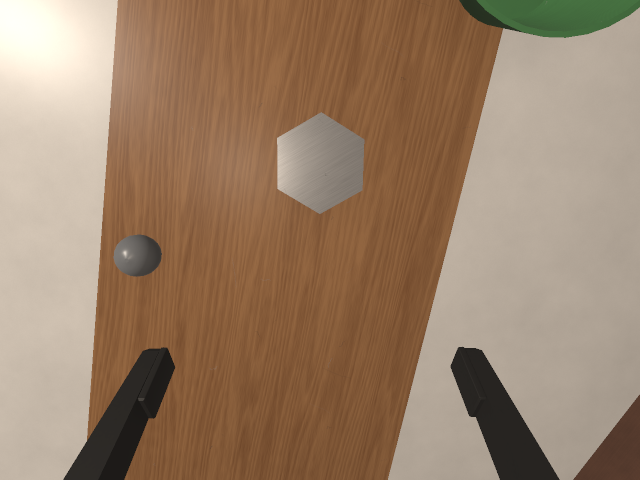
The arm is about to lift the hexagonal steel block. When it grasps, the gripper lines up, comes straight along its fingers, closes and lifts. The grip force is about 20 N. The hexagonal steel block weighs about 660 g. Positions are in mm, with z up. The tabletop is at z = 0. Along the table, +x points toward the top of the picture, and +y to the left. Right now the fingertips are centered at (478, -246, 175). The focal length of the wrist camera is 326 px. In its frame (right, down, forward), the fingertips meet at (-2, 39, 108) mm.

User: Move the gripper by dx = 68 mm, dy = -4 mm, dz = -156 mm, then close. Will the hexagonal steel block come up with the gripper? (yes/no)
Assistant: yes

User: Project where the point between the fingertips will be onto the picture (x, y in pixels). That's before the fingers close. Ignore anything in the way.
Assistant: (319, 167)

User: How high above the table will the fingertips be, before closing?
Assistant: 19 mm
